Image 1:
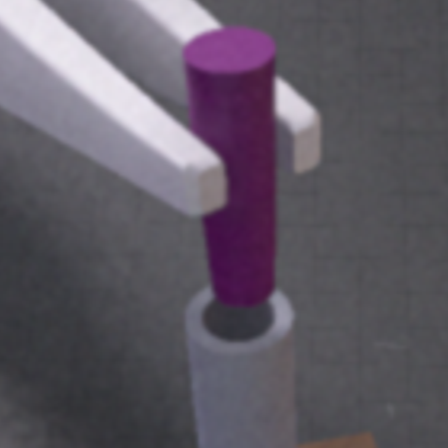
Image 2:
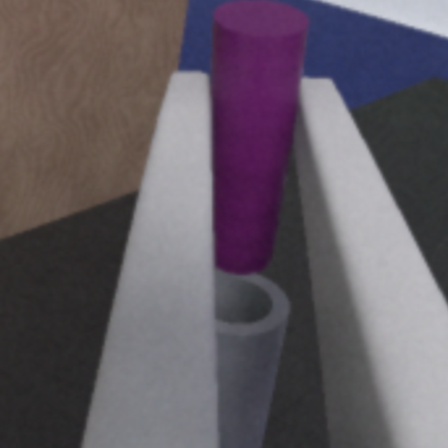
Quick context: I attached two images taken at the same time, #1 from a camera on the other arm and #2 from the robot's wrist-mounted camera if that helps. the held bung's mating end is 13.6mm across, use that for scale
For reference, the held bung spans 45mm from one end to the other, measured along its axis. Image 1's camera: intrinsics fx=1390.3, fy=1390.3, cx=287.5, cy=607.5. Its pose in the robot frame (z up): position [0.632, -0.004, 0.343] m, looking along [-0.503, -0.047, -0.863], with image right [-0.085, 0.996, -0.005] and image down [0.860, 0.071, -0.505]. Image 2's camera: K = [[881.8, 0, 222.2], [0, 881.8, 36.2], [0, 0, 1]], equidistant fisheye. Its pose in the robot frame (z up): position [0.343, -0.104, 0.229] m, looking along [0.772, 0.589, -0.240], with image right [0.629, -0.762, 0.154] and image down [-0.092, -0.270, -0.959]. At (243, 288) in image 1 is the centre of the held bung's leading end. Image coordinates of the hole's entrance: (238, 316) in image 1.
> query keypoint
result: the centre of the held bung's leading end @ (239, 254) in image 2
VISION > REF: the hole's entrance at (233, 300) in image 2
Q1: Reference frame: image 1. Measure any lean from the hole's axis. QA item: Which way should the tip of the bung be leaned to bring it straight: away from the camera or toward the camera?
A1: The tip should be leaned 6° away from the camera.
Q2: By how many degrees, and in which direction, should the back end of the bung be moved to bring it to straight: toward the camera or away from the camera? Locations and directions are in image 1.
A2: 6°, toward the camera
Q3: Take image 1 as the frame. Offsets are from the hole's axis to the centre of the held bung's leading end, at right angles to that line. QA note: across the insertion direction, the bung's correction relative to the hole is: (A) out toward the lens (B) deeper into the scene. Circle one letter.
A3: B
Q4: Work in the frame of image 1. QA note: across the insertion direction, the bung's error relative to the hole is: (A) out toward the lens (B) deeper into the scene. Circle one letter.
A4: A
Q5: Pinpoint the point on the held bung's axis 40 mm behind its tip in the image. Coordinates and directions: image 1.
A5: (230, 77)
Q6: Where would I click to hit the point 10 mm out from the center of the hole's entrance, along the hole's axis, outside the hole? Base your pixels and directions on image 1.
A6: (235, 274)
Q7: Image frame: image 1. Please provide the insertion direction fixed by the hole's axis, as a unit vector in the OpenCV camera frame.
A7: [0.02, 0.58, 0.82]
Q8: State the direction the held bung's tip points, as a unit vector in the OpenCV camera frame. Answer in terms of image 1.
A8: [0.03, 0.66, 0.75]
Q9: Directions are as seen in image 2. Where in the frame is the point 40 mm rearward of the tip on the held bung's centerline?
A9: (258, 45)
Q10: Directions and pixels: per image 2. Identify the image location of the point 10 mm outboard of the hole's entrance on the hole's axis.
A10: (241, 253)
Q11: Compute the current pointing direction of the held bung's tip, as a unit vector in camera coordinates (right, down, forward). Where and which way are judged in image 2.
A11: [-0.06, 0.91, 0.40]
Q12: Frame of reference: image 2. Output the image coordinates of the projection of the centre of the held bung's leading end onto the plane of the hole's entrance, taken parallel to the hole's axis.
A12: (233, 292)
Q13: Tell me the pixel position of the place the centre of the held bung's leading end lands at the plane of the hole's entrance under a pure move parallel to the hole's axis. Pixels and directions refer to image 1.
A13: (245, 323)
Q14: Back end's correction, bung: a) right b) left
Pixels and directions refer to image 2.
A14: a
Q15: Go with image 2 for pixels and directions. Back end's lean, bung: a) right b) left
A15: b
